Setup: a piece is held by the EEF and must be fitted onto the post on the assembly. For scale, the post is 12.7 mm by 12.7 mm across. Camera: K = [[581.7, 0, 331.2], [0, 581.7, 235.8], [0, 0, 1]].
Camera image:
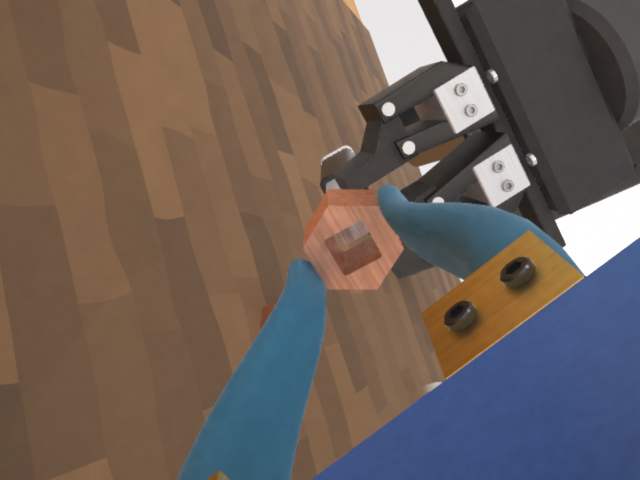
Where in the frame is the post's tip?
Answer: [349, 222]
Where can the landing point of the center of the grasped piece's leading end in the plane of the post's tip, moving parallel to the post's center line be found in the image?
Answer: [349, 222]
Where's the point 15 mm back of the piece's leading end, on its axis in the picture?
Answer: [352, 240]
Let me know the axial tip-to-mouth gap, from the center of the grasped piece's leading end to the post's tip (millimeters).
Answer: 6
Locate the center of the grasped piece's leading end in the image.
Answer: [350, 227]
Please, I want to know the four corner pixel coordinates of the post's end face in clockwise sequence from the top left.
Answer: [324, 216], [357, 198], [374, 229], [342, 246]
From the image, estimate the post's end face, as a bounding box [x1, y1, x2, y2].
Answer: [324, 198, 374, 246]
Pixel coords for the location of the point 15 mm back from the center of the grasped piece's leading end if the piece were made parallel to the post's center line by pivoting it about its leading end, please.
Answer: [352, 240]
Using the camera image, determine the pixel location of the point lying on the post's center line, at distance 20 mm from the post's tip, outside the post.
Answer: [352, 240]
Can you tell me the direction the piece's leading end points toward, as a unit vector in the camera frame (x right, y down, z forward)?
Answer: [-0.01, -0.29, 0.96]
